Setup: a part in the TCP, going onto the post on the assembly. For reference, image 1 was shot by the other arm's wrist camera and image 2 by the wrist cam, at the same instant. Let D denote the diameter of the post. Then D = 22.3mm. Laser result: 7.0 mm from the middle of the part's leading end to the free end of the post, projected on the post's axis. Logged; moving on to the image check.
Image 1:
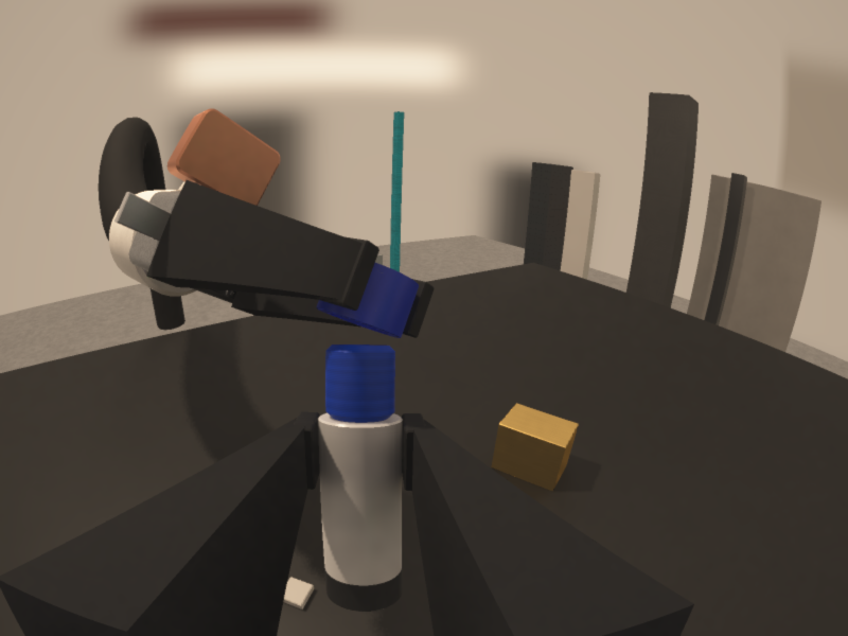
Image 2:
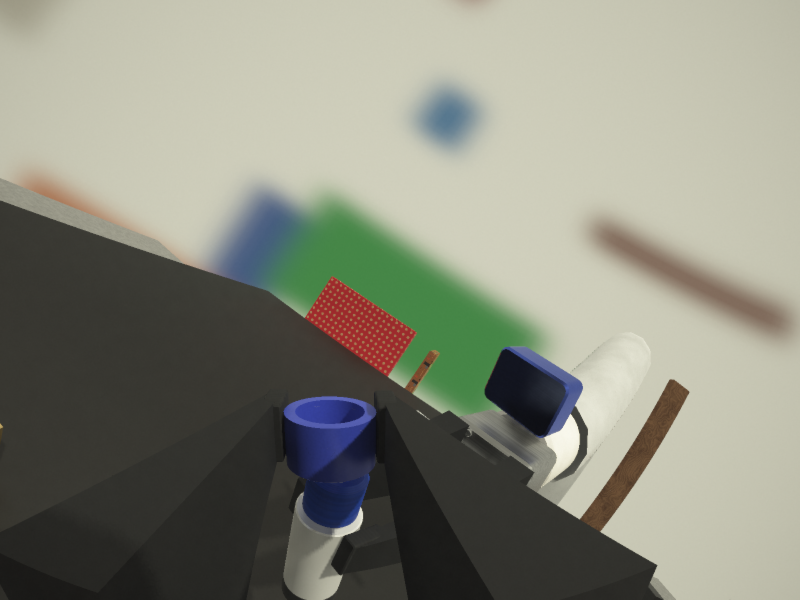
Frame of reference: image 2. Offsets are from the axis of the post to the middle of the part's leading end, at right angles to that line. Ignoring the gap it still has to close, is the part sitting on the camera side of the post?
Yes
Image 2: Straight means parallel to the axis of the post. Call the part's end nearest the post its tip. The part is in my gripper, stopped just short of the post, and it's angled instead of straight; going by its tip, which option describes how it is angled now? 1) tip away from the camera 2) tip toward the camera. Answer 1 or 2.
2
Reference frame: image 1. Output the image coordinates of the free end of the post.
(360, 345)
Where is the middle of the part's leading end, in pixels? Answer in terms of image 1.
(358, 323)
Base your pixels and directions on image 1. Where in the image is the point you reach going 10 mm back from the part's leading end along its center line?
(368, 295)
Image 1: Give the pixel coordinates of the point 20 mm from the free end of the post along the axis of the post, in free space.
(361, 282)
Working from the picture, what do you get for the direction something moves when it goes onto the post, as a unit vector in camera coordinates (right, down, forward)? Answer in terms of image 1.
[-0.01, 1.00, -0.05]
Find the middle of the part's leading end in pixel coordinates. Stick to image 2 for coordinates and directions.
(331, 461)
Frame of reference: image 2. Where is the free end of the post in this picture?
(340, 468)
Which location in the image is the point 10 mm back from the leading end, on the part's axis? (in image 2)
(330, 435)
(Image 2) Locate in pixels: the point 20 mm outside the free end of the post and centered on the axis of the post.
(351, 426)
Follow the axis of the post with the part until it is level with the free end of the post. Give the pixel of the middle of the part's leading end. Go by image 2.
(327, 475)
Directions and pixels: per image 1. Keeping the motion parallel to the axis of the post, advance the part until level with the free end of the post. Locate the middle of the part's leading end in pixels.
(357, 344)
